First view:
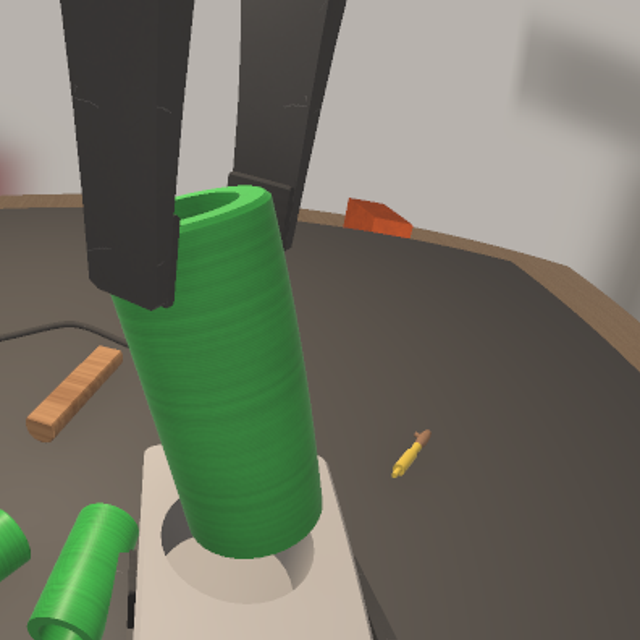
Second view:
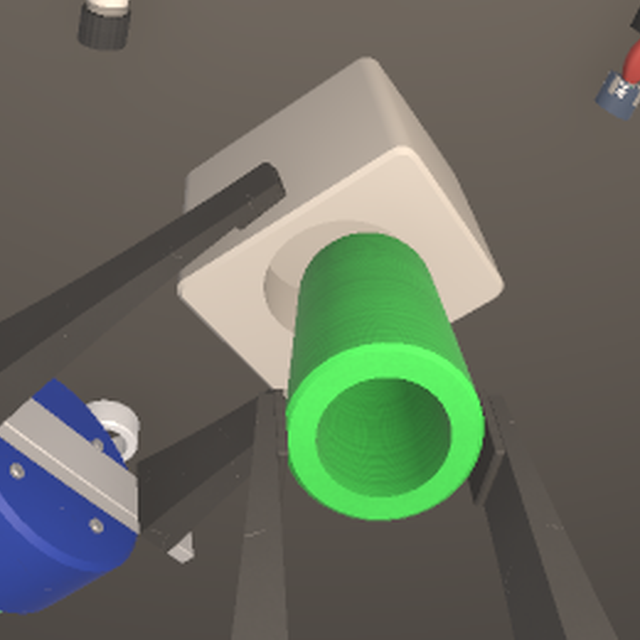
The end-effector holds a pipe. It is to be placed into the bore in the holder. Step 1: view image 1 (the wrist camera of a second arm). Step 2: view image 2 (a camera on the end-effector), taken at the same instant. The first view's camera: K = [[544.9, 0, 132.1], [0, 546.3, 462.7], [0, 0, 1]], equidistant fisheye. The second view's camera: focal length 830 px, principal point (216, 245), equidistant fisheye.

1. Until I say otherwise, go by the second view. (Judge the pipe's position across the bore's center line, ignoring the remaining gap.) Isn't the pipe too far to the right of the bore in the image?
Yes

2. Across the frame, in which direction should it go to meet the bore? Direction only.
left

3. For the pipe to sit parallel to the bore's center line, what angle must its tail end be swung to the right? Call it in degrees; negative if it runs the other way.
1.9

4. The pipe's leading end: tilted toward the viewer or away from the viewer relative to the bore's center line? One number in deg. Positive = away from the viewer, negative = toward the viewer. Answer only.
20.2

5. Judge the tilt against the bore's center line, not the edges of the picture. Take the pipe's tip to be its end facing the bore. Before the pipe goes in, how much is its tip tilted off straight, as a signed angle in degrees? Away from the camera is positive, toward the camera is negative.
+20.2°

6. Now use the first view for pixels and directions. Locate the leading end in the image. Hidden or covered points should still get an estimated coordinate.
(254, 507)

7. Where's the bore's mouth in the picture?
(238, 538)

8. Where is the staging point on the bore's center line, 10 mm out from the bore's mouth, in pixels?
(245, 512)

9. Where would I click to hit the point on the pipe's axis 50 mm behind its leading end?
(213, 332)

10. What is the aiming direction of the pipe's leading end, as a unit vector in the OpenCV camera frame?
[0.30, 0.78, 0.55]

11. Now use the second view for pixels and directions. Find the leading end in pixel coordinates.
(366, 298)

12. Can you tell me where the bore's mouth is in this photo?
(340, 285)

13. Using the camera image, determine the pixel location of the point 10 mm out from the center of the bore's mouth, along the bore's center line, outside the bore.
(344, 308)

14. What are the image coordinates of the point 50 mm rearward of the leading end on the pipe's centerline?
(376, 376)

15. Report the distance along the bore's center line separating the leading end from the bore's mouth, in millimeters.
6.3 mm

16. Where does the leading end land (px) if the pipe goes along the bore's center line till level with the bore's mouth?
(363, 284)

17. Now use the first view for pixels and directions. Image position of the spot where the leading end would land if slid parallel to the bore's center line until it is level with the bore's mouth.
(250, 523)

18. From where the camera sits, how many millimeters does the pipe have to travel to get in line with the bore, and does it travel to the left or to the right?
1.9 mm, to the left

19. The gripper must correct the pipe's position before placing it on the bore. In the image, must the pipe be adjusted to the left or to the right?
To the left
